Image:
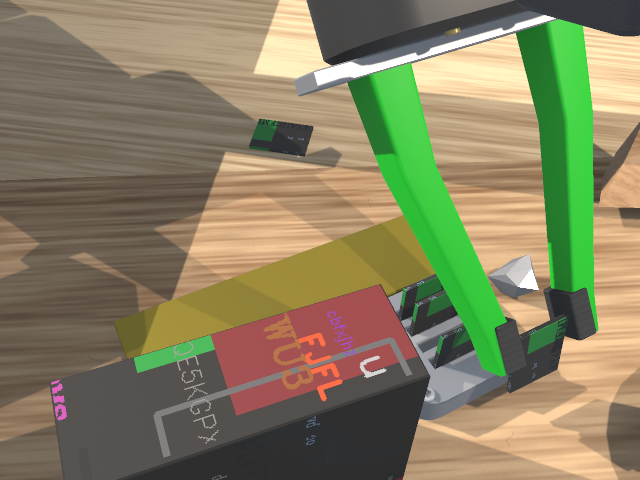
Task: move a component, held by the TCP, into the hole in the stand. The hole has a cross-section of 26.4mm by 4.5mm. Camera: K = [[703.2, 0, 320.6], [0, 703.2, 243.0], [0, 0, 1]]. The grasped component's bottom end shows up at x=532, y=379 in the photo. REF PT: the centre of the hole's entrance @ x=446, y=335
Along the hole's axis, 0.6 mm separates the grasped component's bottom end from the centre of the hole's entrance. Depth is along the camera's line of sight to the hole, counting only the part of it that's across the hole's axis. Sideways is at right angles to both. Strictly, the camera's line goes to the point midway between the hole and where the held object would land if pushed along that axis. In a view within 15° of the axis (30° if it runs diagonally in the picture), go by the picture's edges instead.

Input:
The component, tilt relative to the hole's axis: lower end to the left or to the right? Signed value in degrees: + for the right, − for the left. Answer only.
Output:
9
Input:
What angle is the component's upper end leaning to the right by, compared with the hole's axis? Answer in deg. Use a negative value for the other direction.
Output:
-9
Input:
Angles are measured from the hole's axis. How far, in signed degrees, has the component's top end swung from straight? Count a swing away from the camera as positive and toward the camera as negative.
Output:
+5°
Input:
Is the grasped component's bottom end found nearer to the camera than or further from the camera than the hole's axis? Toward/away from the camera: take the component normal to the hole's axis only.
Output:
nearer
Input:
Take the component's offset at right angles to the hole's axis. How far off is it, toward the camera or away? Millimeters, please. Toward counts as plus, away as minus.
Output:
+5.2 mm
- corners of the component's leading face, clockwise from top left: x=506, y=390, x=553, y=366, x=557, y=369, x=509, y=393
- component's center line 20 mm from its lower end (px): x=537, y=347
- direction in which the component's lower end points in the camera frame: [0.09, 0.75, 0.65]
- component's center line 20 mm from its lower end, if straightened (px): x=544, y=353
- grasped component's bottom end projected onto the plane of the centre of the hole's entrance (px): x=531, y=380
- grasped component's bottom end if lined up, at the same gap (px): x=446, y=334
